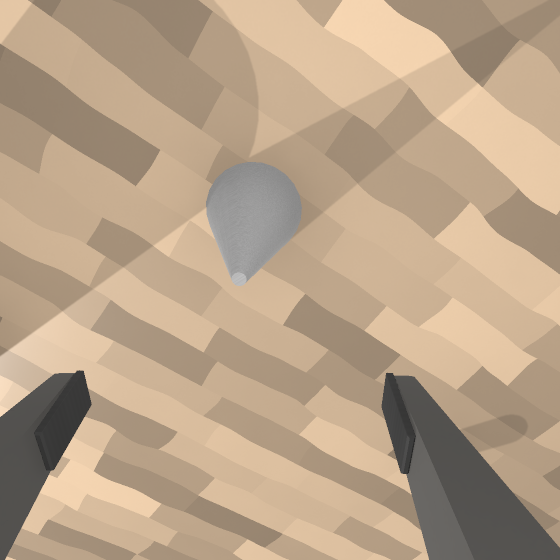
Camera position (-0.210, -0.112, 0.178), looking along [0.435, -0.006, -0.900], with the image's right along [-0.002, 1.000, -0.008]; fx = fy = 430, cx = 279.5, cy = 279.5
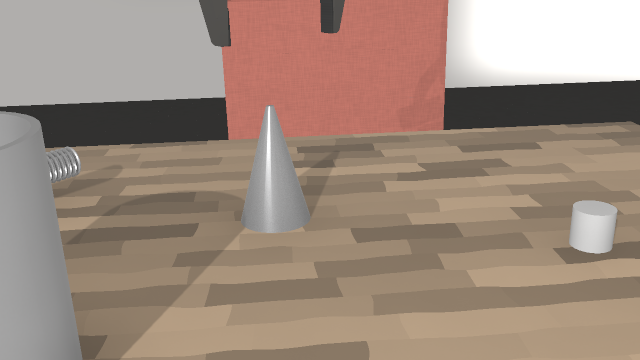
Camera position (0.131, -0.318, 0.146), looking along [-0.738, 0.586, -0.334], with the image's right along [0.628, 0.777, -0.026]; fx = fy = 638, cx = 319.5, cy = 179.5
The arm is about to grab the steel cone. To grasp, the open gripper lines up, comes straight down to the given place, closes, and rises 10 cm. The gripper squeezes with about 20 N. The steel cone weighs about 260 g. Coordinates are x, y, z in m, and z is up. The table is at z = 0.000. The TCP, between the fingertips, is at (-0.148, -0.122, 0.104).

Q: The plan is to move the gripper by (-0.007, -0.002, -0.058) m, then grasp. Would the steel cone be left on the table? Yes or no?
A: No
